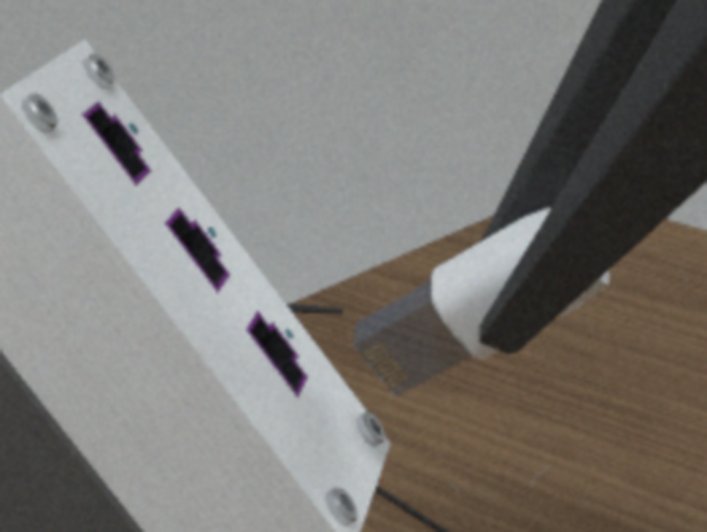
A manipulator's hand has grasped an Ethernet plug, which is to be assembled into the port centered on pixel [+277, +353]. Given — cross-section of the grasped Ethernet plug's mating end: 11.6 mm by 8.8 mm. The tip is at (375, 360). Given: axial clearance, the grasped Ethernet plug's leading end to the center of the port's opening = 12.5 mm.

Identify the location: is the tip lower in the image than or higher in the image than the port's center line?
lower
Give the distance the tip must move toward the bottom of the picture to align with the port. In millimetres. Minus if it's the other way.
-9.2
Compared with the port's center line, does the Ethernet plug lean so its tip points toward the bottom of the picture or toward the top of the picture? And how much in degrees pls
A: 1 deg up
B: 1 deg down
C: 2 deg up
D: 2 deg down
C
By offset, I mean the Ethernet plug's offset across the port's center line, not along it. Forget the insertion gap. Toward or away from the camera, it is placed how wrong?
Too far away from the camera
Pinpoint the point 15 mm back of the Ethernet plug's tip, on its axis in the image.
(455, 315)
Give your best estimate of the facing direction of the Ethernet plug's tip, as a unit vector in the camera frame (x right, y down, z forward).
[-0.75, 0.46, 0.48]
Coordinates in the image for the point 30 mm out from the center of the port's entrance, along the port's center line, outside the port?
(431, 255)
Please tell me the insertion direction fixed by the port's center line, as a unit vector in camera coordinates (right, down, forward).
[-0.73, 0.49, 0.47]
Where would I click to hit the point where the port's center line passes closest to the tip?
(339, 314)
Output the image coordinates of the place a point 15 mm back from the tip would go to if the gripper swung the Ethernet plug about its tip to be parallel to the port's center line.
(454, 312)
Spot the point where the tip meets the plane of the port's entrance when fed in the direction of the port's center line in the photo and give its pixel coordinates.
(312, 398)
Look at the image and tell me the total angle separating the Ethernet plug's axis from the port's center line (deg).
2
